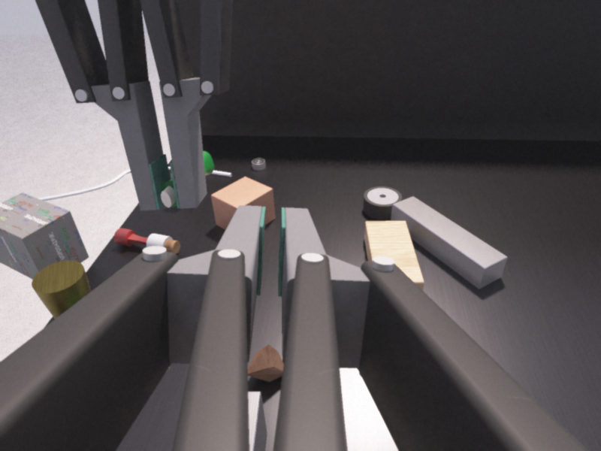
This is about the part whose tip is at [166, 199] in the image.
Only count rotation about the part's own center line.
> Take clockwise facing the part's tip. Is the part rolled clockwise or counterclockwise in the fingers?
counterclockwise
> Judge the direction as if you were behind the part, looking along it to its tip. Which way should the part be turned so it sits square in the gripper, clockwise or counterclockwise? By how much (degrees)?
counterclockwise, 11.5°
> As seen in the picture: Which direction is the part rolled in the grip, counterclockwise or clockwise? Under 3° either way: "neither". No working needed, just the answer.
counterclockwise
